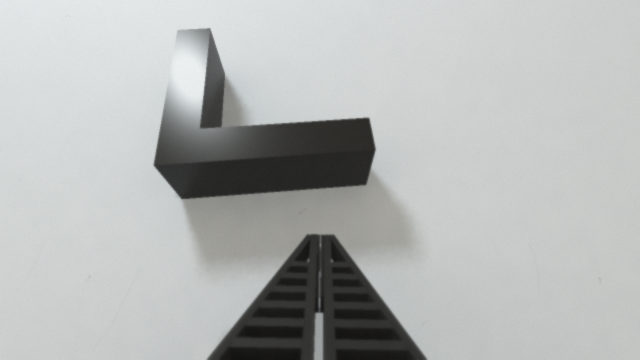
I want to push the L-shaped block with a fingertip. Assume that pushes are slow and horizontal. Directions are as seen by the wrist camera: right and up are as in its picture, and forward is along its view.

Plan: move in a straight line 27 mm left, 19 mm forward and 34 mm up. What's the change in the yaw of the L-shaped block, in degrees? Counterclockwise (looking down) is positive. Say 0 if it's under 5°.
0

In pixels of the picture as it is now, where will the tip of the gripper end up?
(256, 154)
